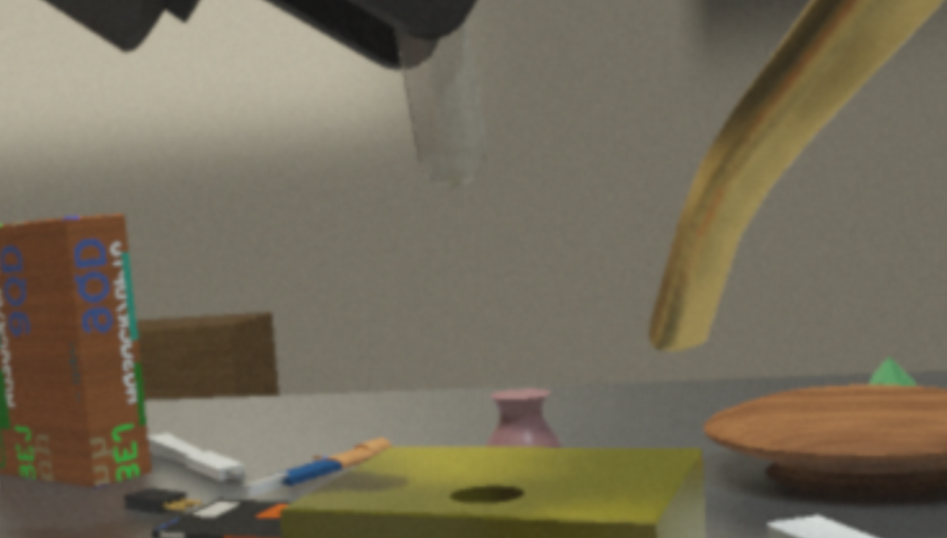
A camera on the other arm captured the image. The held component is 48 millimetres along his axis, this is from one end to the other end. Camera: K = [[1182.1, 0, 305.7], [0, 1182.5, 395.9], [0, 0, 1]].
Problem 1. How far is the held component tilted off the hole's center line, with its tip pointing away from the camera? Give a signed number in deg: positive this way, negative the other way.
-7

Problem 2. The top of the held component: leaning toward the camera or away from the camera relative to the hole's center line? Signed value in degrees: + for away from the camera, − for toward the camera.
7

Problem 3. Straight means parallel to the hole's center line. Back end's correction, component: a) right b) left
a
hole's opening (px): (486, 494)
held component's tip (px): (458, 184)
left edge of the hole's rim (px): (449, 496)
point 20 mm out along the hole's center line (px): (480, 393)
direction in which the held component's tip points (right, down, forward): [0.18, 0.98, 0.01]
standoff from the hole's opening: 60.2 mm
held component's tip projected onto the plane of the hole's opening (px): (477, 491)
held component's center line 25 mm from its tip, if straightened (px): (449, 50)
